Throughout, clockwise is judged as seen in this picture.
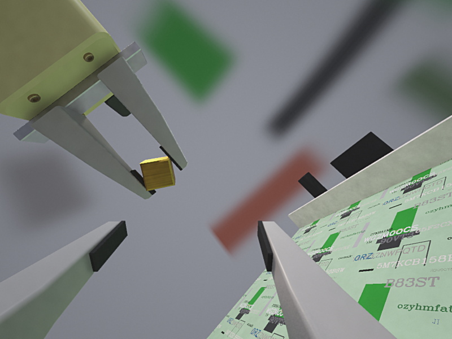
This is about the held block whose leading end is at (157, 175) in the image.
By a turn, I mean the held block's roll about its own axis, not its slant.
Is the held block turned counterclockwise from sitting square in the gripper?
No
